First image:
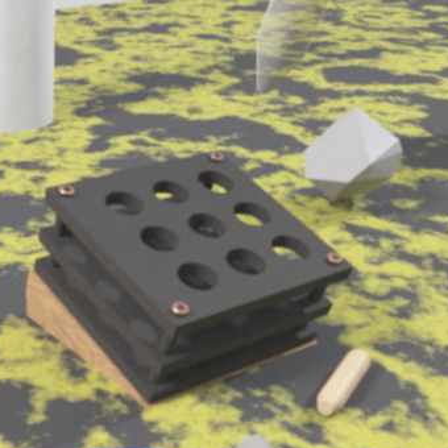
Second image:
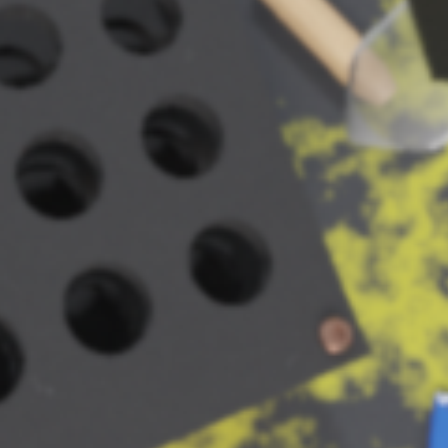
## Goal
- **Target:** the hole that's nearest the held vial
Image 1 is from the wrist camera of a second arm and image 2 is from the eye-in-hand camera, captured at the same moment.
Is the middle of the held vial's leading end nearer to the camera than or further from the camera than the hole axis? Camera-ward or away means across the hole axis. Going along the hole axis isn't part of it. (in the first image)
further
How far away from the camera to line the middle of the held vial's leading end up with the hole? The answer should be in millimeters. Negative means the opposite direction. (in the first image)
-4.0
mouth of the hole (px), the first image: (197, 276)
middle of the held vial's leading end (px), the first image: (262, 91)
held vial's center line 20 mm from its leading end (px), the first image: (293, 15)
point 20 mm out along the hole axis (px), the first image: (215, 225)
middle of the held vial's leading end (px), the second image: (358, 129)
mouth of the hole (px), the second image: (230, 262)
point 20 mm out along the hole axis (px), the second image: (269, 233)
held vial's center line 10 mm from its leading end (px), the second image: (398, 96)
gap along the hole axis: 61.7 mm
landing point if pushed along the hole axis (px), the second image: (209, 251)
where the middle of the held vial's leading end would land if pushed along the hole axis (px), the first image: (199, 269)
